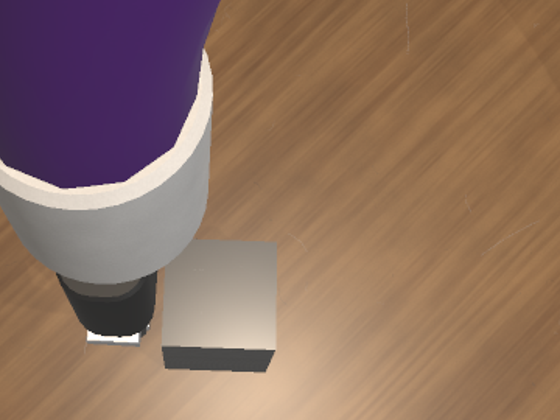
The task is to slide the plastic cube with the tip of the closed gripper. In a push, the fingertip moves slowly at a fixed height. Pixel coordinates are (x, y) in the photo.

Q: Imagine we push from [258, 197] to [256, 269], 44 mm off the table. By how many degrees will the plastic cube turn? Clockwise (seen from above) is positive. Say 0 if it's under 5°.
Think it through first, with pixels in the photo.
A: In the photo, it goes mostly down.
The center of mass is at [218, 308]. Projected to the push's height, it's at [219, 300].
The push's line passes right of the center of mass.
Pushing down, right of the center of mass, turns it clockwise.
Answer: 15
